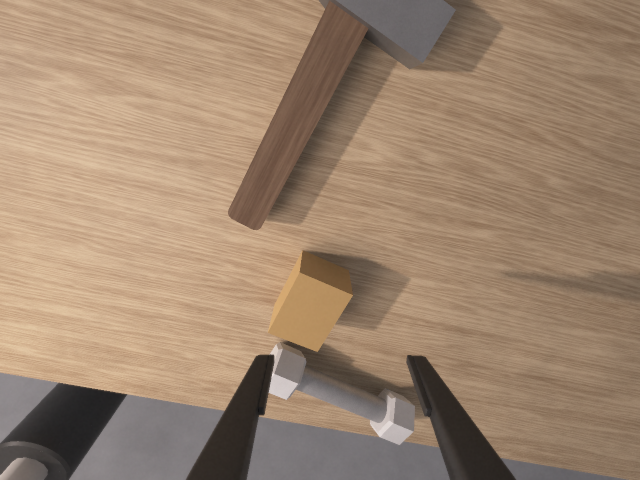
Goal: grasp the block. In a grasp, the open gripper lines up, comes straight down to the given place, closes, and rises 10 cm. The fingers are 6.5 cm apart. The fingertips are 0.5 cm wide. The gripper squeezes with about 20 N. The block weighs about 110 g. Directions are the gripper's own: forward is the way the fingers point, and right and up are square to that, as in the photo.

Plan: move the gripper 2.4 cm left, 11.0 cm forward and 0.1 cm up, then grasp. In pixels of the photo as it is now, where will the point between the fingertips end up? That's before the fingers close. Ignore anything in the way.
(303, 256)

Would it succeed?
No

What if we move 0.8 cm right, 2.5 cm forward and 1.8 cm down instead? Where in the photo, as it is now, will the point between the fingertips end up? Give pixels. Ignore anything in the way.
(350, 349)

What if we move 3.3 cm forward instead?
(337, 316)

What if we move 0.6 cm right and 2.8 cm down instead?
(349, 398)

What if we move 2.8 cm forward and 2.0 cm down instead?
(336, 348)

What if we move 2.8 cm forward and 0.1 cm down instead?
(337, 322)

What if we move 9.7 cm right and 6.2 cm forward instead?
(478, 290)

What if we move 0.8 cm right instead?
(356, 357)

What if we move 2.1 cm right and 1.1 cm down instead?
(381, 374)
